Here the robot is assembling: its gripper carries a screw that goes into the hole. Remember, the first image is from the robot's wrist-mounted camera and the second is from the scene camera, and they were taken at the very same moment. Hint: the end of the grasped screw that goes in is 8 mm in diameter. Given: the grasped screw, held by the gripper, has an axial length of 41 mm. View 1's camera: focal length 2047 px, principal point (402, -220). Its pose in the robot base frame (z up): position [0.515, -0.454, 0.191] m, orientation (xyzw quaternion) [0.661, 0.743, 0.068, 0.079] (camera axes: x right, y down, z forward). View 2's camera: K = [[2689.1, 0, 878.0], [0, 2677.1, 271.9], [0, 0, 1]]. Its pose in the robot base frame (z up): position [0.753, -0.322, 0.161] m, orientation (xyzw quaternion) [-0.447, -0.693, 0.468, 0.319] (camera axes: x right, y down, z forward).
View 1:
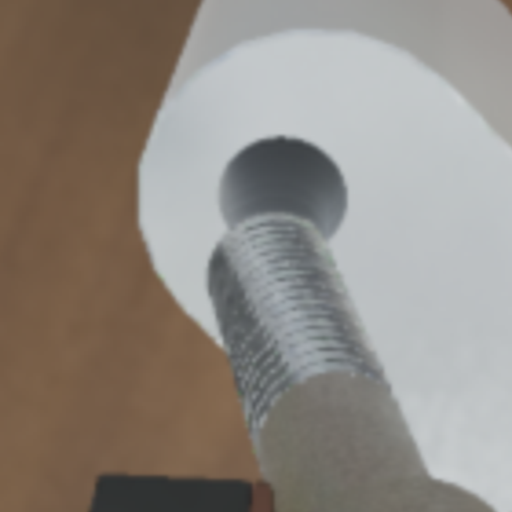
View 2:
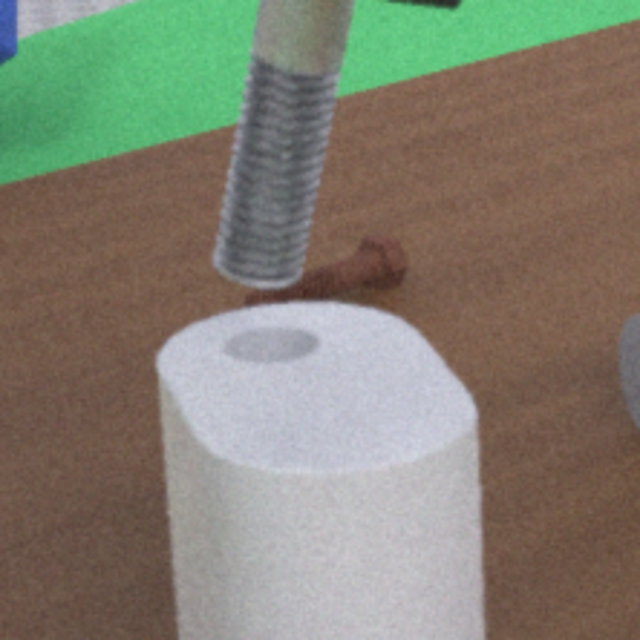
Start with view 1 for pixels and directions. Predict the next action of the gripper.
Swing the screw's tail end 14° left and 4° away from the camera, pivoting on its tip. Shift the screw 1.4 mm towards the camera. Then push it straight in.
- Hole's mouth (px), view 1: (282, 197)
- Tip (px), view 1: (268, 270)
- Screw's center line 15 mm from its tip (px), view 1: (311, 386)
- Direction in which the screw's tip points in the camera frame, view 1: [-0.22, -0.19, 0.96]
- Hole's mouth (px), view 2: (271, 344)
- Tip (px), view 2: (256, 268)
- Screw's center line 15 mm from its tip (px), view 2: (285, 115)
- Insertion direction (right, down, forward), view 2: [-0.02, 0.93, 0.36]
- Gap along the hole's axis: 7.8 mm
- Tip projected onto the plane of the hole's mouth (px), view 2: (262, 350)
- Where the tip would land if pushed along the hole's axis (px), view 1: (279, 217)
